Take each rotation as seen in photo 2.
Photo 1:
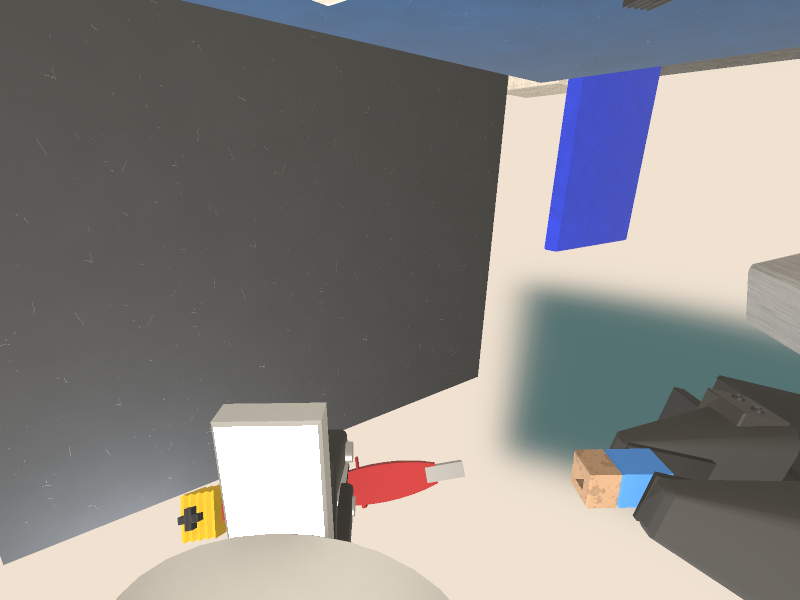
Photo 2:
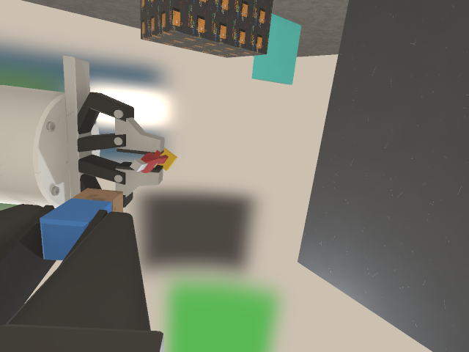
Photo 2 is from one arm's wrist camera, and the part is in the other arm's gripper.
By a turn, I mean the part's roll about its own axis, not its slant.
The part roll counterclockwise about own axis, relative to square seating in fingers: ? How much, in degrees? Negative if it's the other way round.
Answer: -31.4
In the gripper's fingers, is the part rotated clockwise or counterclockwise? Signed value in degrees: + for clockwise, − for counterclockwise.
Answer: 31.4
